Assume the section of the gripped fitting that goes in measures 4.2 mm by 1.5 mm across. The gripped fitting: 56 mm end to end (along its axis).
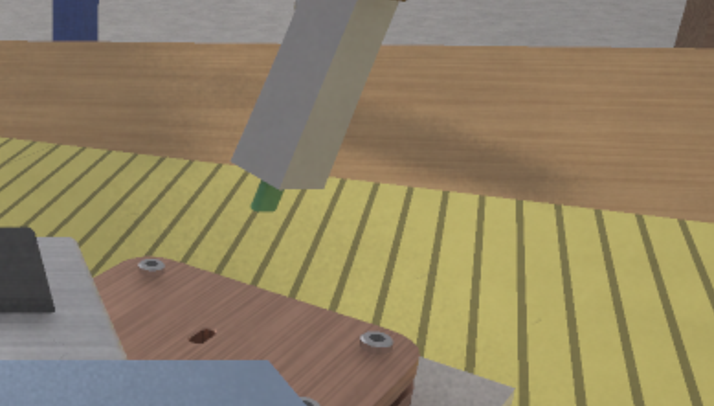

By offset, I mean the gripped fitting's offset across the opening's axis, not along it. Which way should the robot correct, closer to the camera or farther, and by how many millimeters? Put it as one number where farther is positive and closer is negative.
+3.5 mm
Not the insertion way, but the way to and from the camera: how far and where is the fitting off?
3.5 mm too close to the camera
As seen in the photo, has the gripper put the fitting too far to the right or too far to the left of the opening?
It has put it too far to the right.
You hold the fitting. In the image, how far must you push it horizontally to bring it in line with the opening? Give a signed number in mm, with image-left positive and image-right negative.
+6.2 mm
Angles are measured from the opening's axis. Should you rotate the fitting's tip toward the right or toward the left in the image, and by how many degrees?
Toward the right, 16°
